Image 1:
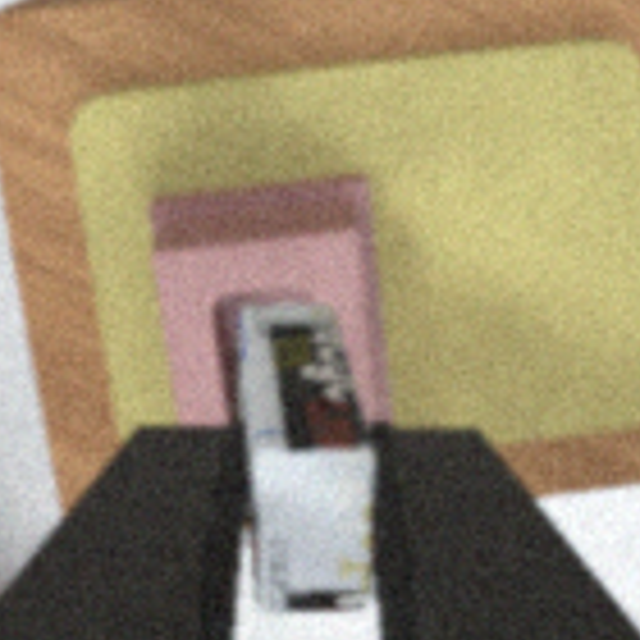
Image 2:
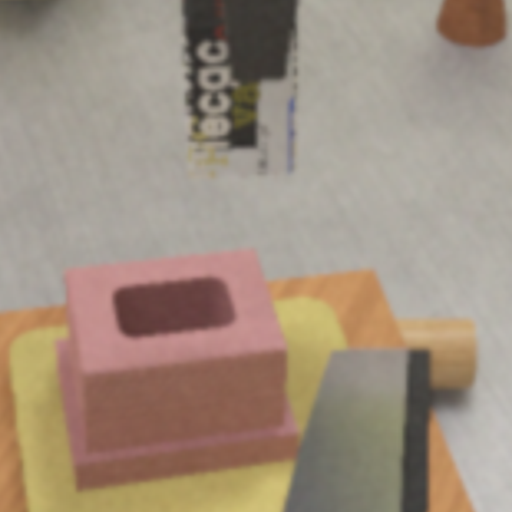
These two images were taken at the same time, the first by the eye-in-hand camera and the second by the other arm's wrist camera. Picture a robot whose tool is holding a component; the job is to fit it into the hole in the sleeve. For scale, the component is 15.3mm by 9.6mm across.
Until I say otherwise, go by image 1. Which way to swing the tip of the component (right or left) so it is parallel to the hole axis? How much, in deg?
5° right

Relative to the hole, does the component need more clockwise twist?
No.

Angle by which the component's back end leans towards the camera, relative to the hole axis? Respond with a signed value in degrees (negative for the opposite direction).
-2

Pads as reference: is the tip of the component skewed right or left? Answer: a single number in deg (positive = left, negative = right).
+4

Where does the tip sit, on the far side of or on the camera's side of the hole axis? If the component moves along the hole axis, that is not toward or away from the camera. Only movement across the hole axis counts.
camera's side

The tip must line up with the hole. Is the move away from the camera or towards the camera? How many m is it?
0.0097 m away

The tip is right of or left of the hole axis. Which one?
right

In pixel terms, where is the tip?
(287, 374)

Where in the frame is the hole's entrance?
(270, 360)

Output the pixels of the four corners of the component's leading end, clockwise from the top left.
(239, 304), (335, 302), (334, 441), (241, 444)

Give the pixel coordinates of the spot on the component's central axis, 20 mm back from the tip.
(301, 460)

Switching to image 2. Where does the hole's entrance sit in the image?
(173, 306)

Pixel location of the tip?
(240, 156)

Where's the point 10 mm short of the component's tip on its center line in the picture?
(239, 102)

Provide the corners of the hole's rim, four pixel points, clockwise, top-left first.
(109, 287), (224, 274), (239, 325), (120, 340)

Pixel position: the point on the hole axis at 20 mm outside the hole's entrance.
(173, 204)

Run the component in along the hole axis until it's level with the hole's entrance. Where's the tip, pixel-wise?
(236, 315)

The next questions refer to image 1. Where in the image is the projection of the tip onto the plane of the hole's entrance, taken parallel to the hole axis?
(292, 287)
